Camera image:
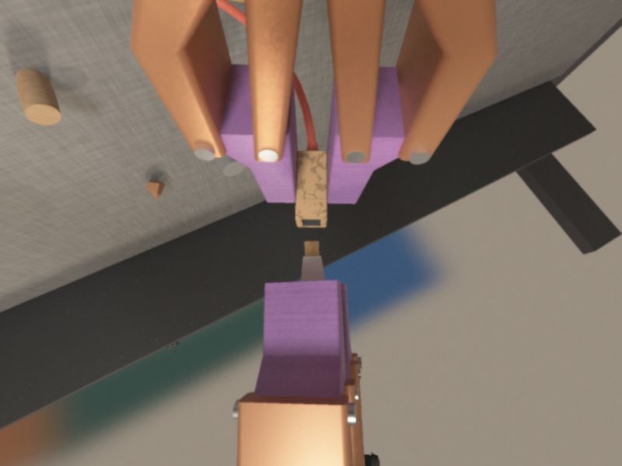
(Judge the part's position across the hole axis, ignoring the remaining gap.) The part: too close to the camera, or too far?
Too far
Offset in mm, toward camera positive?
-4.9 mm
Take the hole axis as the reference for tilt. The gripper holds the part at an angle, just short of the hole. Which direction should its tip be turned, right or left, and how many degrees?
Right, 3 degrees
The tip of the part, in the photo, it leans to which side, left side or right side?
left
